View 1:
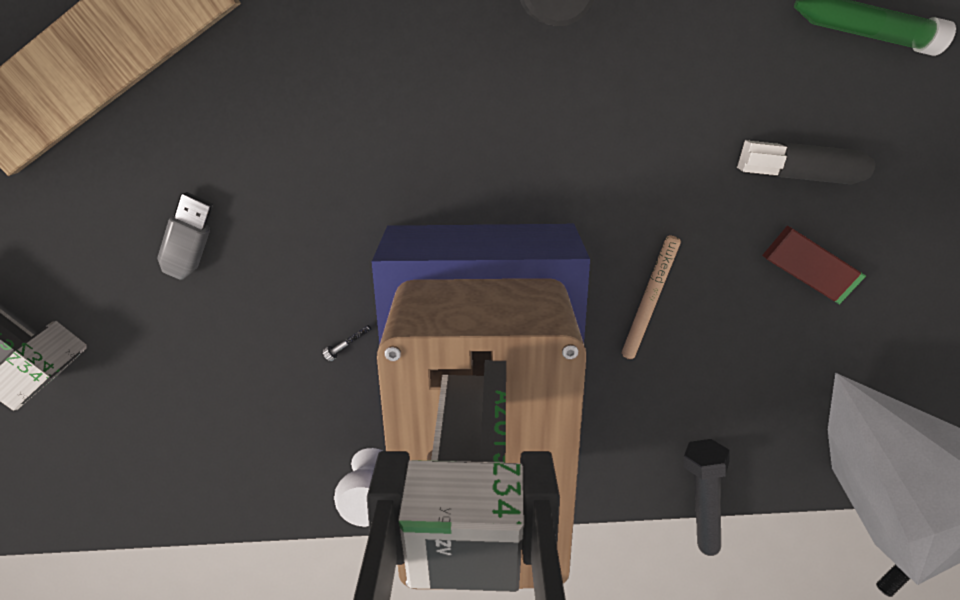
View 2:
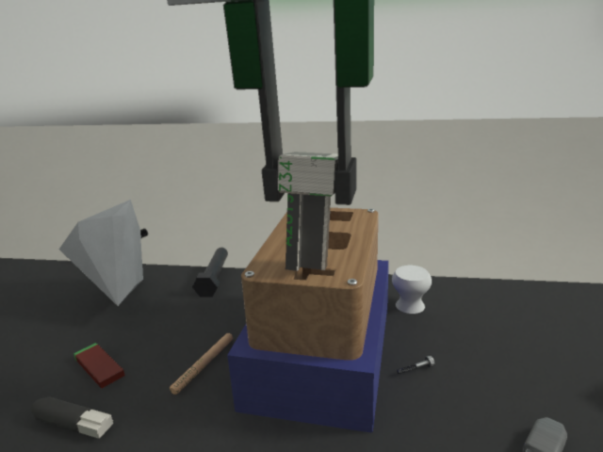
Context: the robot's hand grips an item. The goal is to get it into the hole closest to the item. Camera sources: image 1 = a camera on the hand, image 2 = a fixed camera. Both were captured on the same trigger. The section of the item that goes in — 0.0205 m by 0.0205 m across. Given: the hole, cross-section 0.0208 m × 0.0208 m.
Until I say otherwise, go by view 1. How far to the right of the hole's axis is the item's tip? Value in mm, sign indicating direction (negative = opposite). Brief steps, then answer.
Tip at [474, 383], hole at [461, 379]
Gap along the axis ≈ 3.0 mm
Pushed straight in, it lands at [474, 378]
Its miss has a component of 12.8 px to the right
Scale that way ≈ 3.02 px/mm
Offset = 12.8 / 3.02 = 4.2 mm
Answer: +4.2

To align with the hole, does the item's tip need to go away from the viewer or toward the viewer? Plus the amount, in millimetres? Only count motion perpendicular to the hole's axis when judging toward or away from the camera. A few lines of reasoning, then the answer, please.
View 1: tip at [474, 383], hole at [461, 379]
View 2: tip at [307, 266], hole at [315, 271]
Let g be the gap along the axis, d the offset away from view 1's camera, and s the offset to the right in view 1
s ≈ 4.2 mm
In view 1 it looks 1.2 mm out along the axis: 0.55 g + 0.84 d - 0.02 s = 1.2
In view 2 it looks 2.9 mm out along the axis: 0.88 g + 0.46 d + 0.13 s = 2.9
Solving: g = 2.9 mm, d = -0.3 mm
Answer: Away, 0.3 mm

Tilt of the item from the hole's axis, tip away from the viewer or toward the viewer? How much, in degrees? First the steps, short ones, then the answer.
If it were straight, the item would be seen about 33° from end-on
It's seen about 44° from end-on
Its back end leans 44 - 33 = 11° away from the viewer, so its tip points toward the viewer
Answer: Toward, 11°
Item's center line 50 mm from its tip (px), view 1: [464, 518]
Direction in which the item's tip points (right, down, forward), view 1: [0.04, -0.59, 0.81]
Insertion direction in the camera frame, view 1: [0.00, -0.43, 0.90]
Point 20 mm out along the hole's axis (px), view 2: [314, 238]
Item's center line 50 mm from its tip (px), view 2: [311, 176]
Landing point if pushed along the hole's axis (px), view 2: [308, 270]
